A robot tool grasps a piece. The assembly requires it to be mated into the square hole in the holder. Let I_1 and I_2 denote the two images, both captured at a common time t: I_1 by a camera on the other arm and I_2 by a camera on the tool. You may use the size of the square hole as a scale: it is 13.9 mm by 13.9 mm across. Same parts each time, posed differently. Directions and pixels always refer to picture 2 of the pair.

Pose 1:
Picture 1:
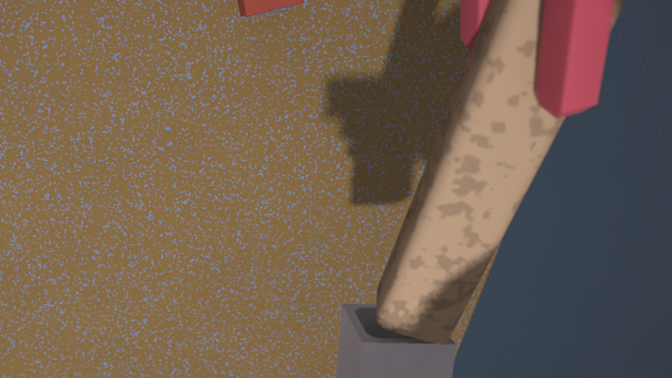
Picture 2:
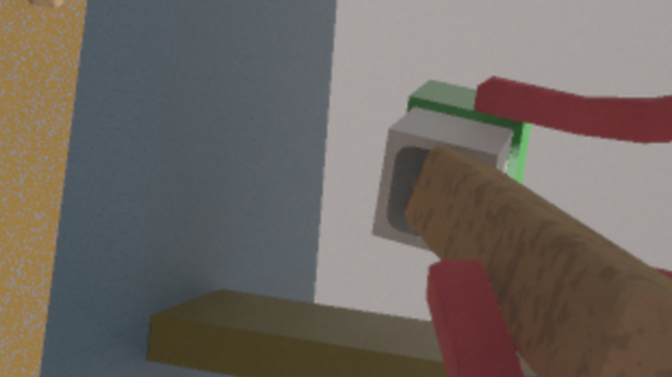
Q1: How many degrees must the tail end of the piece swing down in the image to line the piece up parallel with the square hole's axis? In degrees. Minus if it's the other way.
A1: 3

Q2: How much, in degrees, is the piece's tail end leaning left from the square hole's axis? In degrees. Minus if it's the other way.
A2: -20

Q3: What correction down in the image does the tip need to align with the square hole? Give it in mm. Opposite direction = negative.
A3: 0.8
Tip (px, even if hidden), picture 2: (456, 198)

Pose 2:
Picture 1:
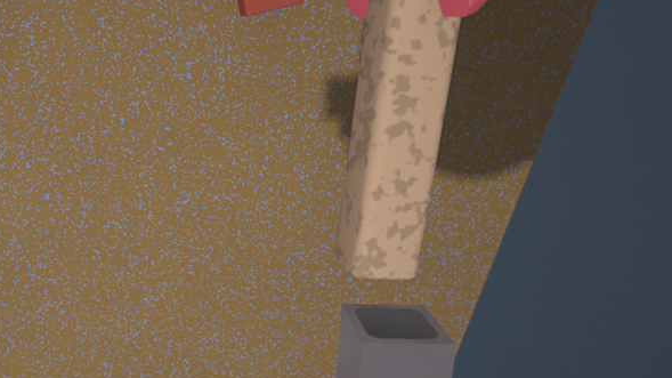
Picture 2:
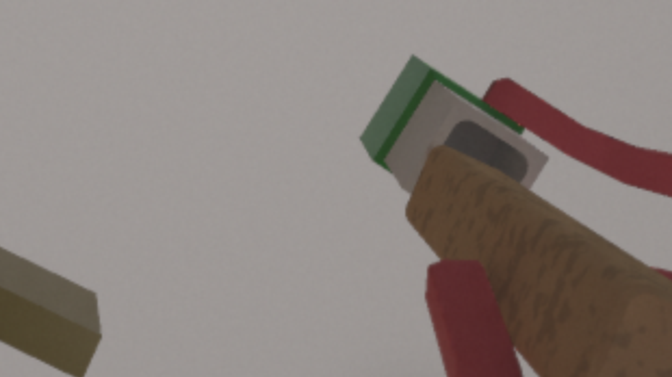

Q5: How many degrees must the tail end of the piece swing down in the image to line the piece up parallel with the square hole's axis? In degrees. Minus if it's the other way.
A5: 3

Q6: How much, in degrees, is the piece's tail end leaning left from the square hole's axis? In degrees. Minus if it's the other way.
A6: -2

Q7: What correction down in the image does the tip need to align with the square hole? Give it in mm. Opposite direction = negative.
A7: -1.6
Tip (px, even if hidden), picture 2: (456, 198)

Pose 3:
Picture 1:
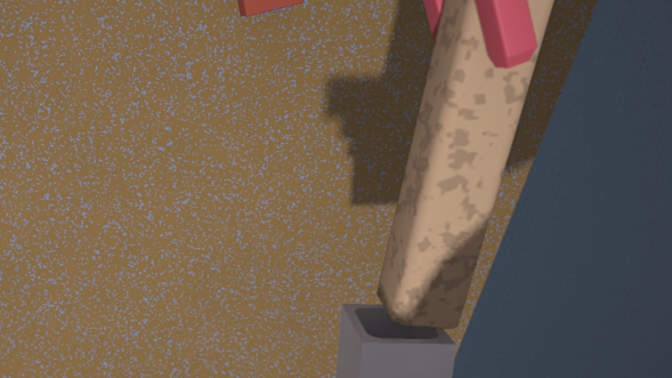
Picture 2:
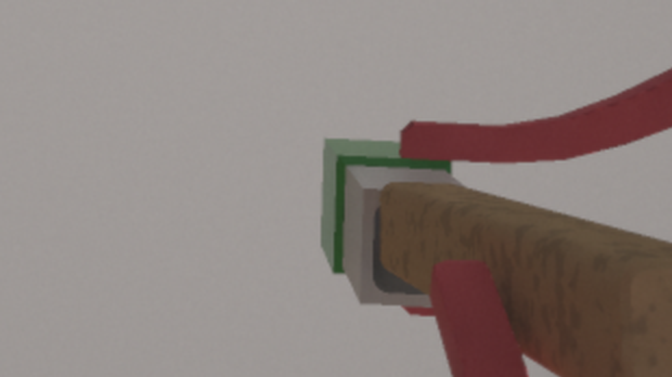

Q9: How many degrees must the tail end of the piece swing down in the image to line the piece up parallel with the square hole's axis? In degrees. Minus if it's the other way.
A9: 5

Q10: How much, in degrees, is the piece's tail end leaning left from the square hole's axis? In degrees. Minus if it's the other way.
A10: -6

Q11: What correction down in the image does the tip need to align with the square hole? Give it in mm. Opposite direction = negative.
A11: 3.8
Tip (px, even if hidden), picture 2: (421, 227)

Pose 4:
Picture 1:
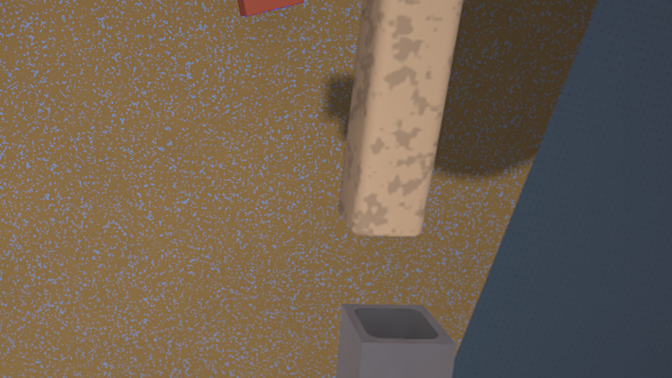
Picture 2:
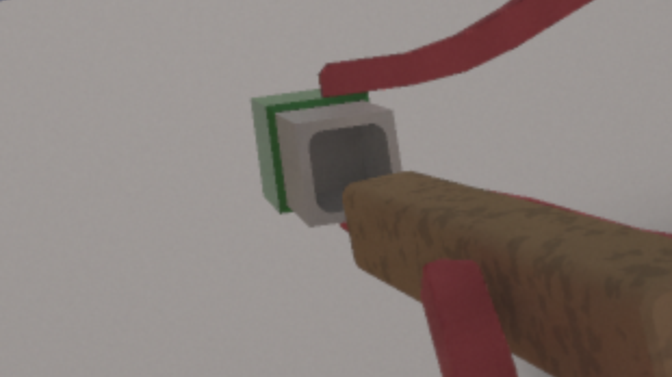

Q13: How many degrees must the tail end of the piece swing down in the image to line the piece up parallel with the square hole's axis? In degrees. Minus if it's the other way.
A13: 2

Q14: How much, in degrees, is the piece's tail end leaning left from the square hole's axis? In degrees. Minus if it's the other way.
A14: -6

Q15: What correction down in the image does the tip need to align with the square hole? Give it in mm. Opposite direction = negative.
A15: -5.2
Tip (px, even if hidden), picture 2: (387, 219)

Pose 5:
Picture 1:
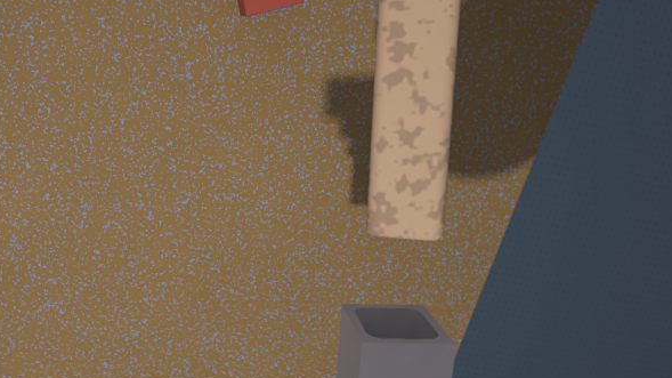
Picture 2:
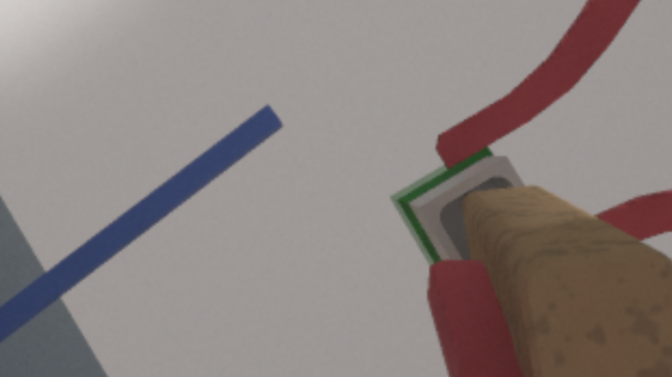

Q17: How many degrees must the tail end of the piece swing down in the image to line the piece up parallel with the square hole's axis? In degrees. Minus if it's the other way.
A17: -3

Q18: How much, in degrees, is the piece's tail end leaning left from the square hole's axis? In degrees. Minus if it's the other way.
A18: 4

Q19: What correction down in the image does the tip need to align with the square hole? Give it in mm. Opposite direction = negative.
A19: 0.2
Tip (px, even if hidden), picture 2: (510, 233)
